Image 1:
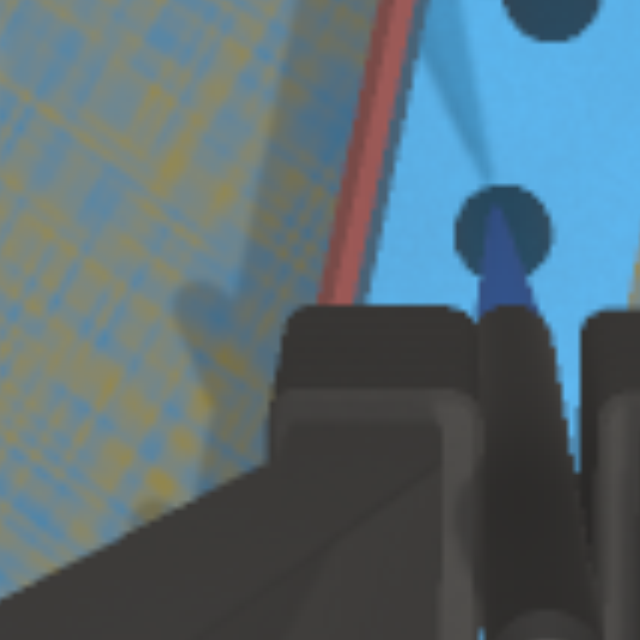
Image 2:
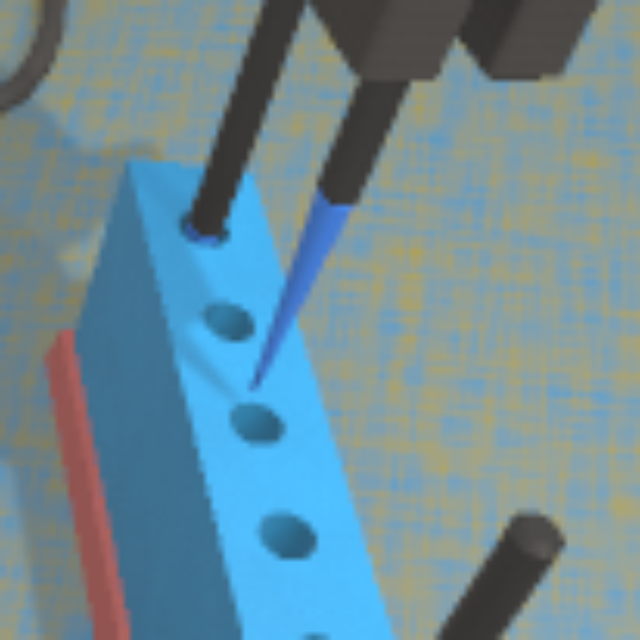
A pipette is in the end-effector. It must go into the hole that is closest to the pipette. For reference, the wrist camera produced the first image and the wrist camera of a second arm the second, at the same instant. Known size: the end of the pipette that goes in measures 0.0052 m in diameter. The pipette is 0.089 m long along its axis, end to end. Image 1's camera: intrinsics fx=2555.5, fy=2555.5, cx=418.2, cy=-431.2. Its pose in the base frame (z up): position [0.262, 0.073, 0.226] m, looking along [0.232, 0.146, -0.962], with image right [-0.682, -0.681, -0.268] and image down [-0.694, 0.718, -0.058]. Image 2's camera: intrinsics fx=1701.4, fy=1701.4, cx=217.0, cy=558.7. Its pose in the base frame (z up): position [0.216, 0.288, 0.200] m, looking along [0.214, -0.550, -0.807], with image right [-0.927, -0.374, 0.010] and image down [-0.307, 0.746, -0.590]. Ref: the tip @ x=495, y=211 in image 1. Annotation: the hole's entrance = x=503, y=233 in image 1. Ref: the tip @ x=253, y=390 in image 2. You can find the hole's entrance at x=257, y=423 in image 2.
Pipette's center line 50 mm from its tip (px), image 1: x=517, y=412
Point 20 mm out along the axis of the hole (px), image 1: x=511, y=301
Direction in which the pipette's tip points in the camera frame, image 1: [0.00, 0.00, 1.00]
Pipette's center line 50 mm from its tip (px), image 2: x=375, y=103
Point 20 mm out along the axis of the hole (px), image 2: x=300, y=323
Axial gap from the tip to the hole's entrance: 4.1 mm
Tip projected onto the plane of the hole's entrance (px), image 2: x=244, y=409
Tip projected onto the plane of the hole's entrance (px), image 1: x=494, y=199

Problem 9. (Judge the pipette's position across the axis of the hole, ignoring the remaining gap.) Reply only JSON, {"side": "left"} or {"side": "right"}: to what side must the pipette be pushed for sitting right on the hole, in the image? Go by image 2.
{"side": "right"}

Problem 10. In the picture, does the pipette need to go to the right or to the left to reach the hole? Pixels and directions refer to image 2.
It needs to go to the right.

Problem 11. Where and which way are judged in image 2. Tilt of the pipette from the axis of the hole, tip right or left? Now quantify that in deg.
0°

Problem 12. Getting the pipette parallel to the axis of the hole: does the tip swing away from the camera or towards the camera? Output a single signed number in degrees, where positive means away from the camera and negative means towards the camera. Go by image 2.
0

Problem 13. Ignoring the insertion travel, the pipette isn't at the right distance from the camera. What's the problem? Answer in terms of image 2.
It's too far from the camera.

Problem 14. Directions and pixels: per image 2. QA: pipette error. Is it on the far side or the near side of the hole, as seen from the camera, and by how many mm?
Far side, 1.7 mm
